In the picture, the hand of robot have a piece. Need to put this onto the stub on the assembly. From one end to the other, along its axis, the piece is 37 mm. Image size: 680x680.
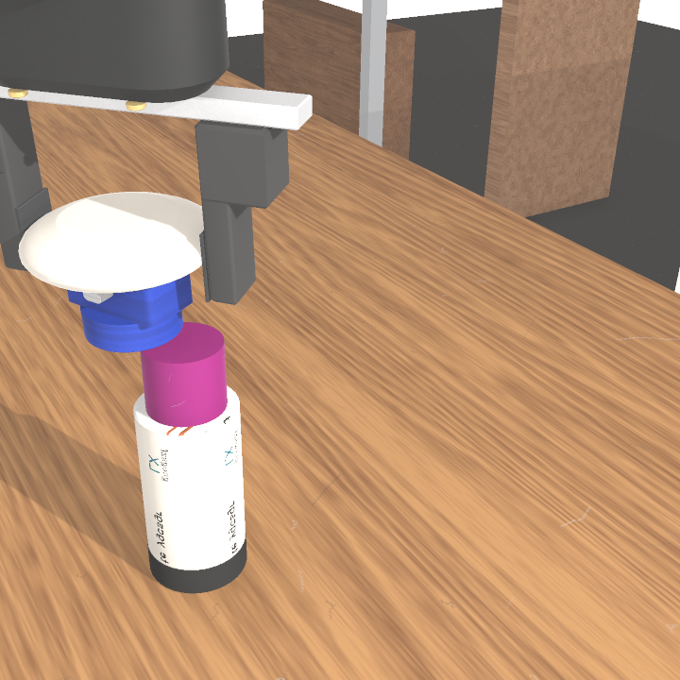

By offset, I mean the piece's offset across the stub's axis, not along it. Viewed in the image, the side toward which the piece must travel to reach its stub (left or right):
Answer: Right

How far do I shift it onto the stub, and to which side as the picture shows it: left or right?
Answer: 13.8 mm to the right

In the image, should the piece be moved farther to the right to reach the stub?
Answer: Yes

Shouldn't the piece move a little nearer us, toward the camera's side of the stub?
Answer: Yes

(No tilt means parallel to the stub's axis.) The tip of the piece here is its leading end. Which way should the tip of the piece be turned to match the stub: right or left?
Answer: Left
